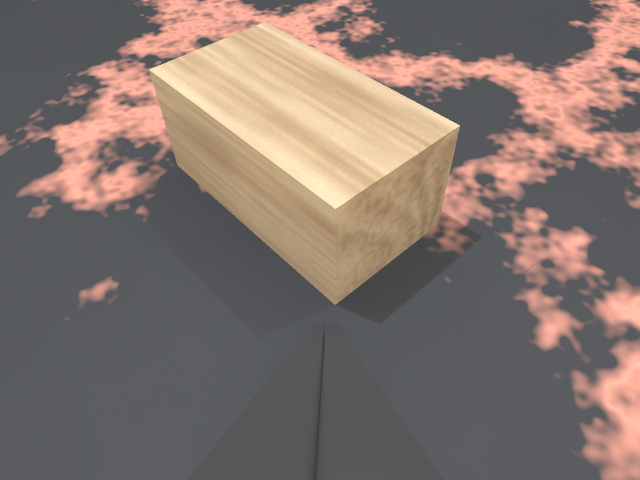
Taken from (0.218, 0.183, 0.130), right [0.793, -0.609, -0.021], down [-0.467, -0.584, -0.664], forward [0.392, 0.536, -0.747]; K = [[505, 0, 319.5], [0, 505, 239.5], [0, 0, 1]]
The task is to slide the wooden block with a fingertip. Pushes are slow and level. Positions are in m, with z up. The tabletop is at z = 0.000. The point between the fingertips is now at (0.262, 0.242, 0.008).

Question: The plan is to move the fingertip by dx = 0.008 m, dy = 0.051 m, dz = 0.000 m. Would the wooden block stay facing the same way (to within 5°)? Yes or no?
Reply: Yes
